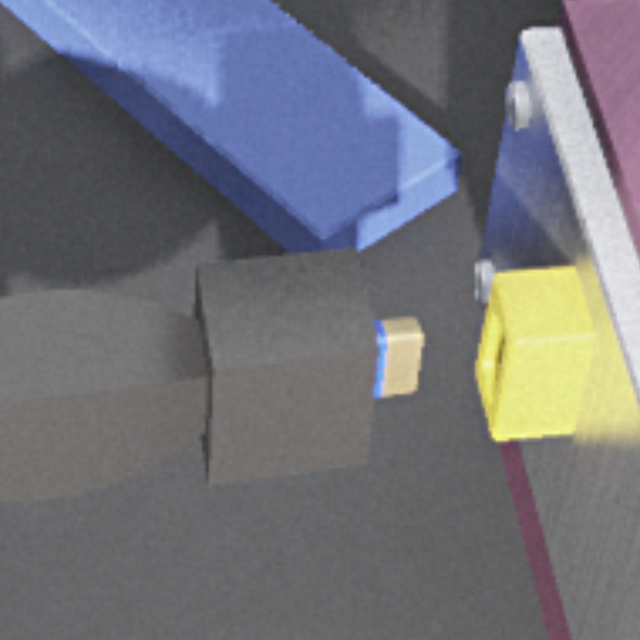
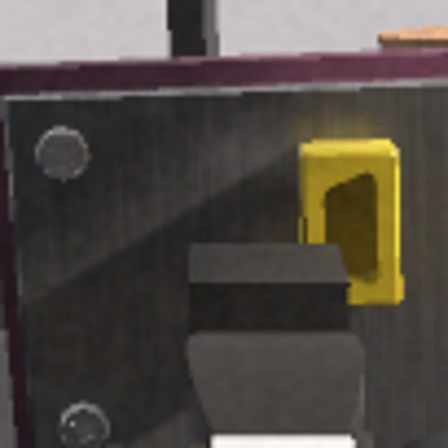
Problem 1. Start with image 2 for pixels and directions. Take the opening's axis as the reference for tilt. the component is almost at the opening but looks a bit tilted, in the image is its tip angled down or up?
its tip is angled up.
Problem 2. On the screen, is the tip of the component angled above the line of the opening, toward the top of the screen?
Yes
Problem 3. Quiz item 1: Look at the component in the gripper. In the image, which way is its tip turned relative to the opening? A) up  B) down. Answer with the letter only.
A
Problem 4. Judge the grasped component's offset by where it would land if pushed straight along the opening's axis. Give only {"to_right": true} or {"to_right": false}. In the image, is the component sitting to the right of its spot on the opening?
{"to_right": false}
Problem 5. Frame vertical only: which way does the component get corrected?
Toward the top
